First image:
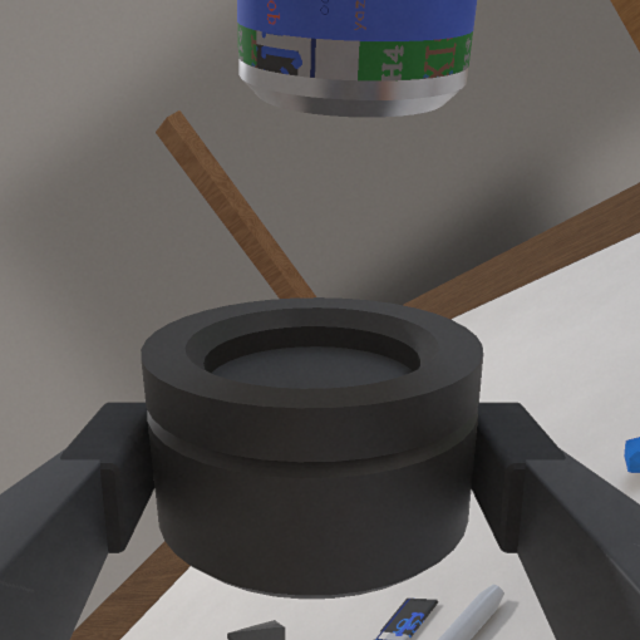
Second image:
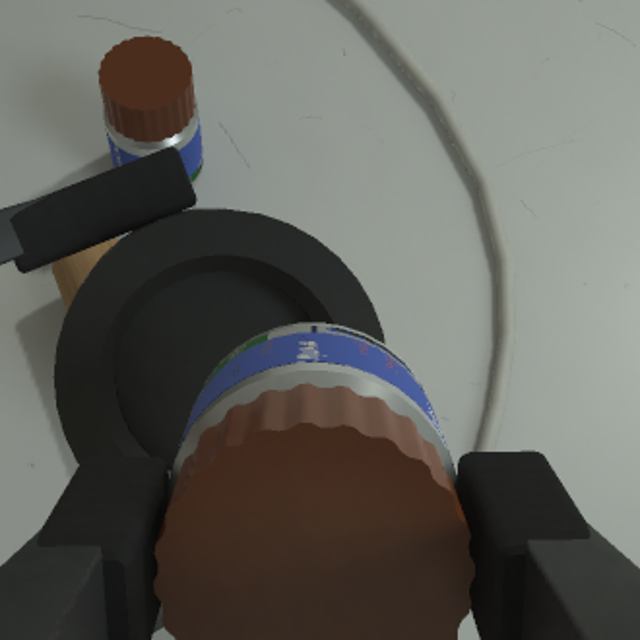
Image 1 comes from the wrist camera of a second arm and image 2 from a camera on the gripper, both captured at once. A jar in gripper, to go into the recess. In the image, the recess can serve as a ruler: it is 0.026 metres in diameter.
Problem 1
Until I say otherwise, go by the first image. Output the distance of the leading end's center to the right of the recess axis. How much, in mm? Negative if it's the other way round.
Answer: 4.5
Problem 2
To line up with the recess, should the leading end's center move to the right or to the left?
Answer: left
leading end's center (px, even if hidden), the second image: [312, 441]
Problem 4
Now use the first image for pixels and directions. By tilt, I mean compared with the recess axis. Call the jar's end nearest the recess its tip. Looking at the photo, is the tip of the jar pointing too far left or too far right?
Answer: It's pointing too far left.
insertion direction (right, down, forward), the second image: [-0.13, -0.27, 0.95]
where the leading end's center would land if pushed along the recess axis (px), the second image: [282, 400]
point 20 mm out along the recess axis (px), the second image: [237, 410]
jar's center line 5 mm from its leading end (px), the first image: [354, 45]
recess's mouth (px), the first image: [311, 342]
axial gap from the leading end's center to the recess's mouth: 26.6 mm
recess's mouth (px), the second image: [224, 383]
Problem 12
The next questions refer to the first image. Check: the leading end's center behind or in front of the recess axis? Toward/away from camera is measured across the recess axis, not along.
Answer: behind
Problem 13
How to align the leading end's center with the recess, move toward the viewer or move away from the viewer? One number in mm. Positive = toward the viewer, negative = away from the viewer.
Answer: 5.9
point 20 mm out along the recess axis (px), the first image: [310, 165]
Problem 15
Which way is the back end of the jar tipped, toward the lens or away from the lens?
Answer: Toward the lens
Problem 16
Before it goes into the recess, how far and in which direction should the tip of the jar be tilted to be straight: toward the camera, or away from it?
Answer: 9° toward the camera
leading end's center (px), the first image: [351, 95]
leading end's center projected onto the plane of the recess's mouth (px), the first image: [348, 327]
